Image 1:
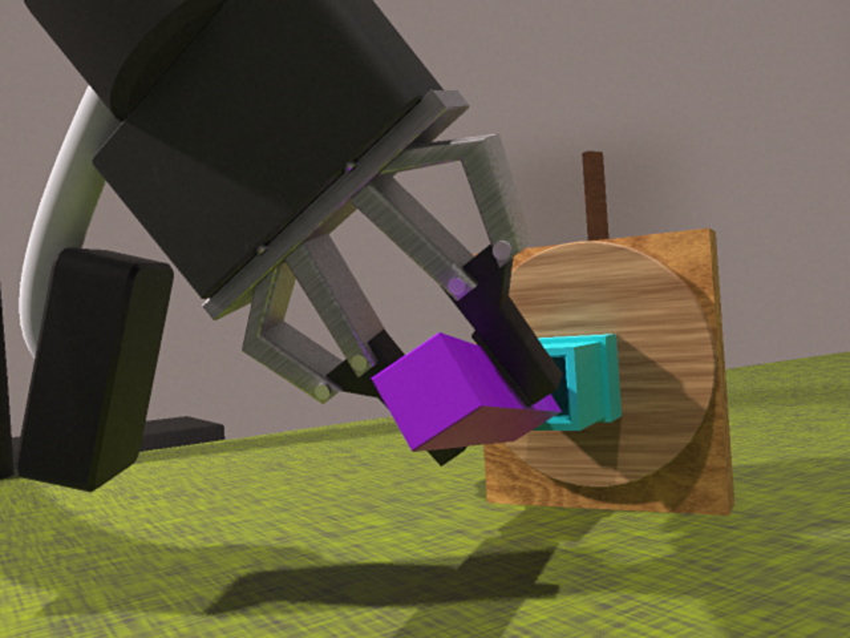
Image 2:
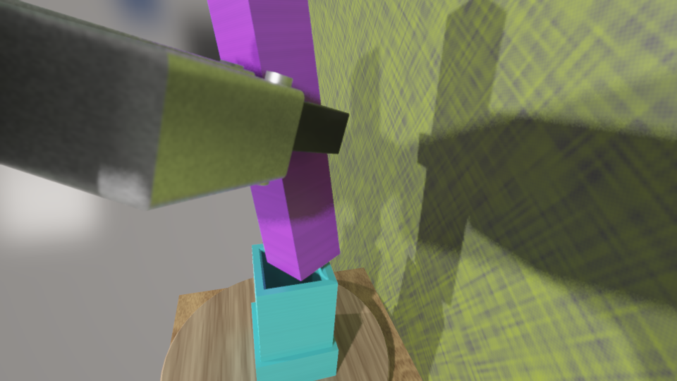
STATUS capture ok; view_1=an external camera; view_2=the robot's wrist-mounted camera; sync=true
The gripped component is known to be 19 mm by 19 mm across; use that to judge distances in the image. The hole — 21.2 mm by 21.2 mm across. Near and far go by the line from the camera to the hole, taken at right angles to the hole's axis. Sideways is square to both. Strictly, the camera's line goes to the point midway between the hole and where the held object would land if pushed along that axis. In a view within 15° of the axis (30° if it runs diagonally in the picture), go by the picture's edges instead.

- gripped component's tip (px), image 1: (523, 402)
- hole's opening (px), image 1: (536, 389)
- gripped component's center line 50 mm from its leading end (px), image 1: (484, 398)
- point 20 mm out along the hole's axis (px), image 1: (515, 396)
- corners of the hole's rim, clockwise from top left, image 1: (505, 359), (564, 357), (568, 420), (509, 420)
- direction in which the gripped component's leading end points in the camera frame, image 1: [0.34, 0.13, 0.93]
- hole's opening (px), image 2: (291, 263)
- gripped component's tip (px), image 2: (304, 258)
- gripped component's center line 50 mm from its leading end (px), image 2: (279, 121)
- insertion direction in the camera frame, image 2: [-0.07, 0.88, 0.47]
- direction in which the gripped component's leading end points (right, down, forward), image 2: [0.11, 0.92, 0.37]
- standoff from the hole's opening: 4 mm
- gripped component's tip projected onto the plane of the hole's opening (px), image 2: (303, 267)
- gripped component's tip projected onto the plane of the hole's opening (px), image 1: (527, 401)
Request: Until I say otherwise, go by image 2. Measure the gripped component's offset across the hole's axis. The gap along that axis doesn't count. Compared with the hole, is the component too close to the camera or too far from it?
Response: Too close
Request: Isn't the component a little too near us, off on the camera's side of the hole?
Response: Yes
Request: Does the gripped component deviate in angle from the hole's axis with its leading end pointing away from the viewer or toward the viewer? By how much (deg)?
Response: toward, 7 degrees
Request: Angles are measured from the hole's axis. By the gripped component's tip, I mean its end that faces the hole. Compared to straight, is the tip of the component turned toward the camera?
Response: Yes
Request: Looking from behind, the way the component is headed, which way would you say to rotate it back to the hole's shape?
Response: Clockwise.
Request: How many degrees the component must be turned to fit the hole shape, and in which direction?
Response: 31° clockwise
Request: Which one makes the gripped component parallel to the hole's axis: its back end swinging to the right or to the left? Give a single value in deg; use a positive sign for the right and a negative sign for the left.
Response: 10
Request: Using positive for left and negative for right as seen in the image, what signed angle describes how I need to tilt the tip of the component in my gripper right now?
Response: 10°
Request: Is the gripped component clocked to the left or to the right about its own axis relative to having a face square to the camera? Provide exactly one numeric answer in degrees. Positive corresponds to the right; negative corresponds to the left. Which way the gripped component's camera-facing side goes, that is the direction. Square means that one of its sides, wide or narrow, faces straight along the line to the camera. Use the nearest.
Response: 36
